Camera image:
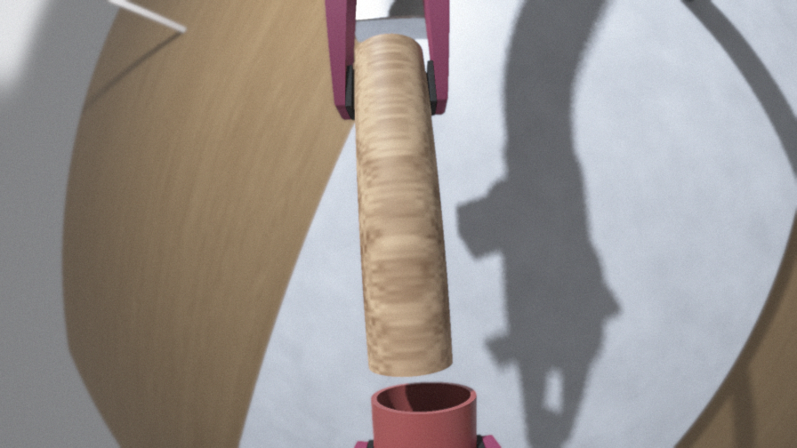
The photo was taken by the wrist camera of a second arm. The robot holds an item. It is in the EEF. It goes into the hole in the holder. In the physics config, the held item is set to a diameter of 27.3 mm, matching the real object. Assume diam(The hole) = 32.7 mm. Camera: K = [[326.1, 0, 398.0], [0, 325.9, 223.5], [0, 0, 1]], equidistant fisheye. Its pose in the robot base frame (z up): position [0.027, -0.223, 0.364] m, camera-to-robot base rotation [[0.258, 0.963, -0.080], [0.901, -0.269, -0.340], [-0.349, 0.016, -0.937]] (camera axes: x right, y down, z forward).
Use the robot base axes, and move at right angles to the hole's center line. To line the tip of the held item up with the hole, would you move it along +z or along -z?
-z
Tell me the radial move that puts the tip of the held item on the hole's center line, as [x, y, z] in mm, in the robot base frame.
[1.7, 1.4, -7.1]
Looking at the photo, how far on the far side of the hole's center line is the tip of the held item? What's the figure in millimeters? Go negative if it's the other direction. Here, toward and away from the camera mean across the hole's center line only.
-6
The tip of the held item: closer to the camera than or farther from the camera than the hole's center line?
Closer
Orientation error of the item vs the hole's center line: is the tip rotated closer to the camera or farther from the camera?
Farther
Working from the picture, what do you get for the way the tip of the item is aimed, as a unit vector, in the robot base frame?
[0.98, -0.15, 0.14]
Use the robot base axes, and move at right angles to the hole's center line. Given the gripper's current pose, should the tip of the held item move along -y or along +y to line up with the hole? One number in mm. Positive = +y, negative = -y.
1
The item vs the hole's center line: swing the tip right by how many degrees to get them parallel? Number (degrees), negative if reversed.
-1
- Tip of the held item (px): [410, 364]
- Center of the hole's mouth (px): [423, 395]
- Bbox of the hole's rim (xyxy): [376, 383, 470, 412]
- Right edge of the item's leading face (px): [452, 360]
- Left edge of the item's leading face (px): [369, 366]
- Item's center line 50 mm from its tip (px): [400, 212]
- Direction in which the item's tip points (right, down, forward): [0.07, 0.99, -0.16]
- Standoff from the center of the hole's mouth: 13 mm
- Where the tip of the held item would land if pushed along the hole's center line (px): [412, 401]
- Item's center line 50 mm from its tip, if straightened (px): [404, 213]
